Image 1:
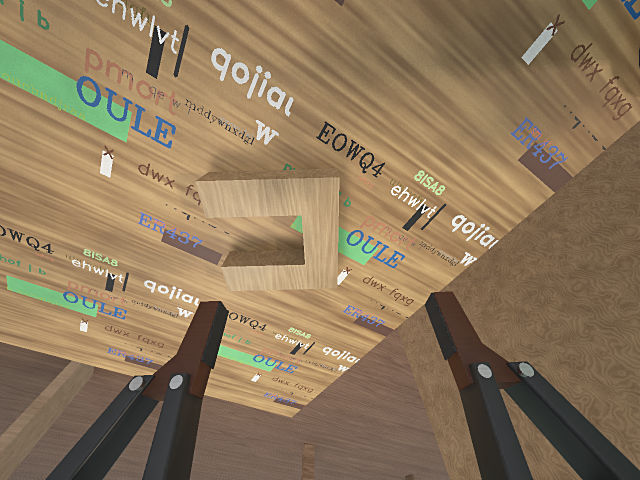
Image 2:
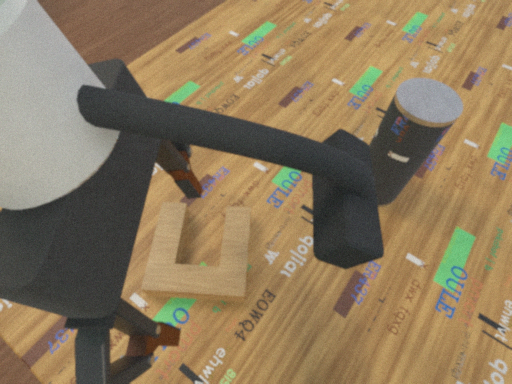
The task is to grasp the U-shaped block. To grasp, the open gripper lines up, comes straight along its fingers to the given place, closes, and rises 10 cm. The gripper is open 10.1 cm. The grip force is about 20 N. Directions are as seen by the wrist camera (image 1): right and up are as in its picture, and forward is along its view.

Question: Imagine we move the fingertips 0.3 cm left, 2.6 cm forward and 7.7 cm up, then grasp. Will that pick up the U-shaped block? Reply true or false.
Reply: false

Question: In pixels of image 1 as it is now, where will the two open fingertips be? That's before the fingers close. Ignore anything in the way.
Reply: (238, 169) and (403, 162)

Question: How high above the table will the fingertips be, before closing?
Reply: 2.1 cm

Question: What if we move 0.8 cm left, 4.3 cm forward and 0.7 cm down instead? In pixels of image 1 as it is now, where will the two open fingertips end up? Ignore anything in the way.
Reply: (239, 299) and (387, 293)

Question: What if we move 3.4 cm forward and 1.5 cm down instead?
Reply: (245, 315) and (402, 309)

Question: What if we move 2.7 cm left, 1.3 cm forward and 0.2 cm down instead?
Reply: (185, 303) and (367, 295)

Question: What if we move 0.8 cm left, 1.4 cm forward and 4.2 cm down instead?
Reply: (221, 373) and (401, 366)
